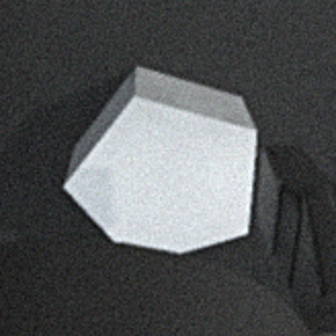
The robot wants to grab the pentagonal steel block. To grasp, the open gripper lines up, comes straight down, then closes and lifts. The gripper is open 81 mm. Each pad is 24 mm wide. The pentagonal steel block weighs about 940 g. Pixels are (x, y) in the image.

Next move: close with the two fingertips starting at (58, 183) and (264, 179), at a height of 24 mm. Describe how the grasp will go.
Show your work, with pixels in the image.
Way in: clear.
The fingers overlap it by 10 mm from their tips.
Width at the pads: 69 mm
Once gripped, the pads press on it head-on.
Weight: about 940 g
Center of mass: (166, 166), 4 mm horizontally from the middle of where it's gripped
The pads can hold that.
Answer: It's held firmly, and lifts cleanly.
